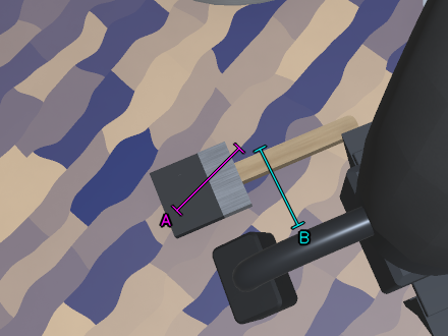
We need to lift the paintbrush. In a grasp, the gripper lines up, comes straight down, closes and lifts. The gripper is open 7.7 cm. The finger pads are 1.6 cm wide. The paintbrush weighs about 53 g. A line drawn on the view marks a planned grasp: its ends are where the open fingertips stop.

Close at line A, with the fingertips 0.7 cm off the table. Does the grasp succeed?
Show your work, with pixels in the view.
Open fingertips: [176, 210] and [239, 148]
Way in: a finger hits the paintbrush at [168, 203].
Answer: No
